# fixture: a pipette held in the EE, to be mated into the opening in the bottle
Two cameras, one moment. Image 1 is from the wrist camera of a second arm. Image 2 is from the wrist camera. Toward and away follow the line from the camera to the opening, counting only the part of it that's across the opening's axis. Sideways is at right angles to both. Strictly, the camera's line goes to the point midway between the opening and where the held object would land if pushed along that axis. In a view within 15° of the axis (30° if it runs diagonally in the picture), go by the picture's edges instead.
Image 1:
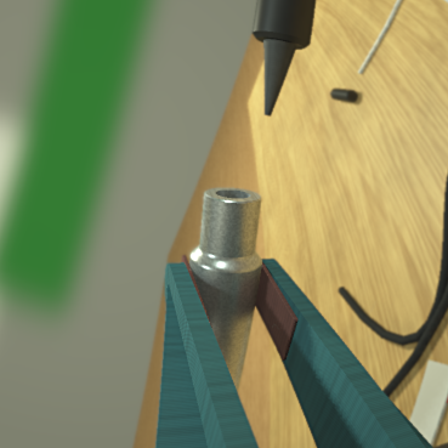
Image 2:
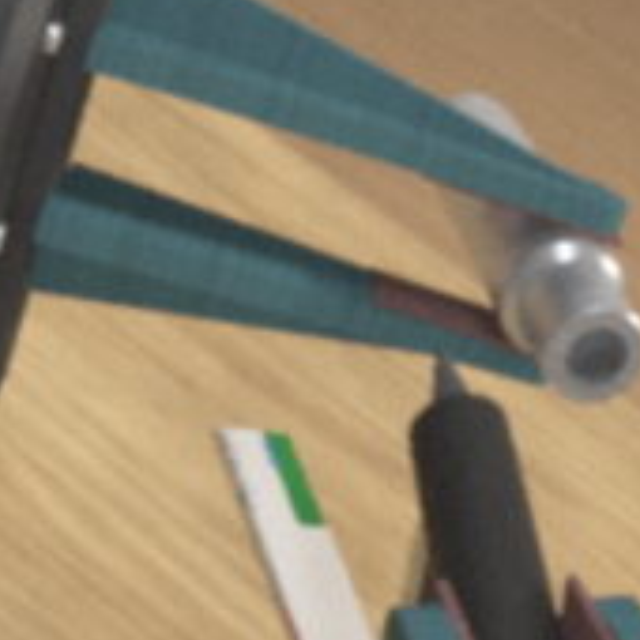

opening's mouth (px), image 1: [233, 193]
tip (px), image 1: [267, 115]
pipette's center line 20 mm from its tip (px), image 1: [283, 21]
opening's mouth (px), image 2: [597, 357]
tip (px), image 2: [440, 352]
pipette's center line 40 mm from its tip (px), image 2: [488, 574]
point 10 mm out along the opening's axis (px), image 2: [615, 389]
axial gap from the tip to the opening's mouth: 25 mm
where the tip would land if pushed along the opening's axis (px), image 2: [407, 270]
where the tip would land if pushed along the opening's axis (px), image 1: [256, 232]

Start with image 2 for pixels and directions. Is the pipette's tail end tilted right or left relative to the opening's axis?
left

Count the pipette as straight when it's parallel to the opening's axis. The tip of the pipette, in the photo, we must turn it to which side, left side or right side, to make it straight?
left

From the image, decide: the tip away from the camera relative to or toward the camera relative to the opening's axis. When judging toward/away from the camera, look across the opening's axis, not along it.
toward

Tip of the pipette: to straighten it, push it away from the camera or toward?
Away
